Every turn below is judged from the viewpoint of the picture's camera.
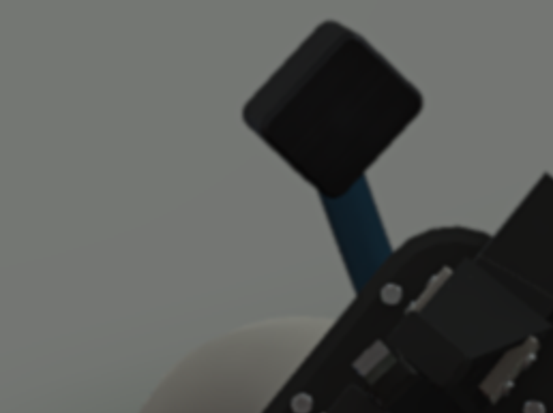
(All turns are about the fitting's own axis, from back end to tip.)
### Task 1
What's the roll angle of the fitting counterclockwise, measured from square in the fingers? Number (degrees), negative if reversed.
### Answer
-7.7
